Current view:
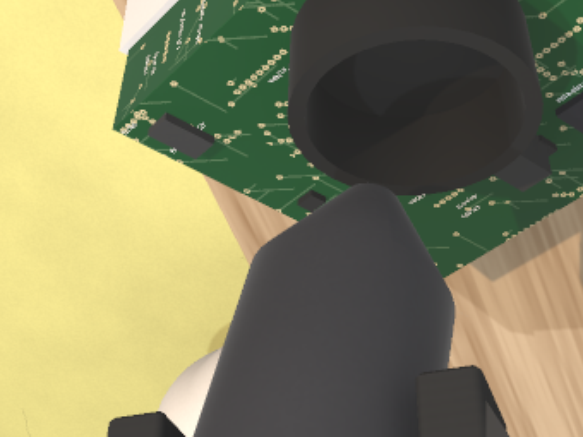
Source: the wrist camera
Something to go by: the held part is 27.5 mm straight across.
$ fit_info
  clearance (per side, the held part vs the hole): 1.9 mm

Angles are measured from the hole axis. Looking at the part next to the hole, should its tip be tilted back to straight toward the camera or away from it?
Its tip should be tilted back toward the camera.
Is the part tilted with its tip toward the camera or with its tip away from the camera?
It's tilted 5.2° with its tip away from the camera.
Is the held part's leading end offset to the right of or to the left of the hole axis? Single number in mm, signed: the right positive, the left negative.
-6.7
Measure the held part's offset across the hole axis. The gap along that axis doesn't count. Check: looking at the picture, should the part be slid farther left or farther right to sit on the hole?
Farther right
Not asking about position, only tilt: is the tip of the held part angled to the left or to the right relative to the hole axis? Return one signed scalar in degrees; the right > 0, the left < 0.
11.8
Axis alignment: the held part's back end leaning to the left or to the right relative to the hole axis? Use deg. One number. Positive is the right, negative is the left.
-11.8
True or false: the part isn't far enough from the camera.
False
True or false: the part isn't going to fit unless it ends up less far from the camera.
True
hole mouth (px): (414, 118)
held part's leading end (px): (372, 202)
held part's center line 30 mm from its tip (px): (328, 388)
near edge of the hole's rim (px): (411, 40)
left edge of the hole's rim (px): (305, 124)
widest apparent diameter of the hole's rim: 220 px
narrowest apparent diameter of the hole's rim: 144 px
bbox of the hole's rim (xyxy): [304, 39, 524, 185]
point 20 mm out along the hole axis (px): (424, 235)
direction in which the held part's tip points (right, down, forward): [0.23, -0.62, 0.75]
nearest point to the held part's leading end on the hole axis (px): (418, 162)
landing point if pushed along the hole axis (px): (370, 158)
